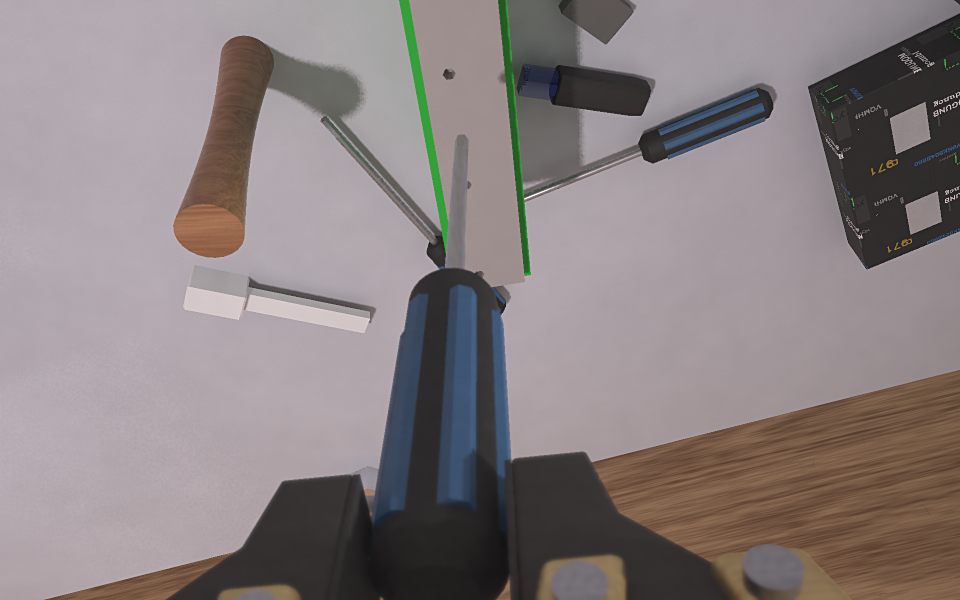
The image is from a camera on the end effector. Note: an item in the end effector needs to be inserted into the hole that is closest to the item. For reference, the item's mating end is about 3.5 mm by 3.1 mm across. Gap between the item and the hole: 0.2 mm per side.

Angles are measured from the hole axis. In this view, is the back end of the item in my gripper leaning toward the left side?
Yes

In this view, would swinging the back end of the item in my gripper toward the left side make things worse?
Yes

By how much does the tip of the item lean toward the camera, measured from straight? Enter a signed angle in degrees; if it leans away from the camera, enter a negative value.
-15°

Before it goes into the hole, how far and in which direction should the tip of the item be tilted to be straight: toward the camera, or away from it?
15° toward the camera

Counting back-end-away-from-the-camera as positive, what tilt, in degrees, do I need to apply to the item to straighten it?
15 degrees

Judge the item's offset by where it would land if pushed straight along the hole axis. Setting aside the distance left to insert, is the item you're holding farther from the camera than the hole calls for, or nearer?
Nearer

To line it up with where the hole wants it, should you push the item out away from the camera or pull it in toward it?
Push out
